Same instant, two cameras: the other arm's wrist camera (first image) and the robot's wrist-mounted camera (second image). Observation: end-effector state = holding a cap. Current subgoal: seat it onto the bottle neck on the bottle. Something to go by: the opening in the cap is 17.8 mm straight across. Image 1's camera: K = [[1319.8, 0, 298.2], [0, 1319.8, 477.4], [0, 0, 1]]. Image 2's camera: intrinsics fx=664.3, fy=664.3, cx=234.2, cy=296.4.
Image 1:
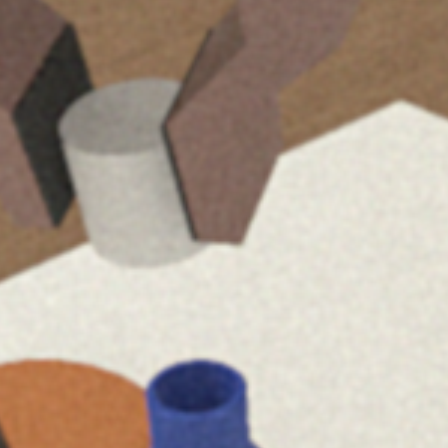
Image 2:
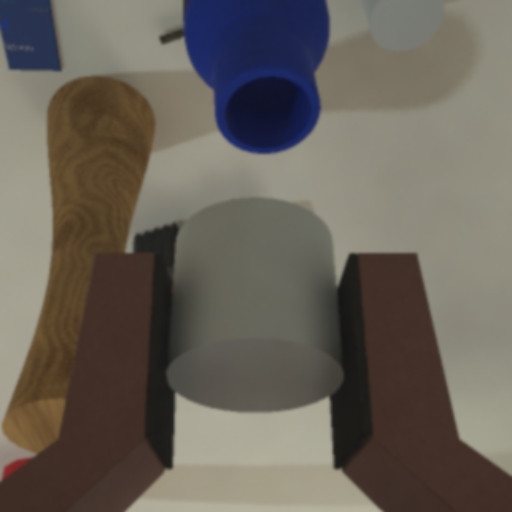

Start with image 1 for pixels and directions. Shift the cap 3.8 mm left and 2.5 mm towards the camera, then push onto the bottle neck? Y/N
No. That move goes the wrong way. Tilt the cap's back end 6° right and 4° away from the camera, pivoting on its leading end. Shift the cap 3.8 mm right and 2.5 mm towards the camera. Then slide it straight on.
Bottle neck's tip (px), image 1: (196,387)
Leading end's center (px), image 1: (157,229)
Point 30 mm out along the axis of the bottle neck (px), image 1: (182,231)
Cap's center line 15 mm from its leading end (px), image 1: (138,144)
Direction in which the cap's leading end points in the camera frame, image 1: [0.12, 0.70, 0.70]
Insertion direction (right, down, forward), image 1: [0.02, 0.76, 0.65]
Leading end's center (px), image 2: (254,246)
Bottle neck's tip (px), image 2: (268,114)
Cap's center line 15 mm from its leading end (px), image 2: (254,345)
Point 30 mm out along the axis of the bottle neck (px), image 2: (287,252)
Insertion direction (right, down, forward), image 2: [-0.06, -0.79, 0.61]
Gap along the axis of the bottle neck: 29.3 mm
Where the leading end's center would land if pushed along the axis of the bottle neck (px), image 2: (241,111)
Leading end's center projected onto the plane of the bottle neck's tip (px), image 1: (173,380)
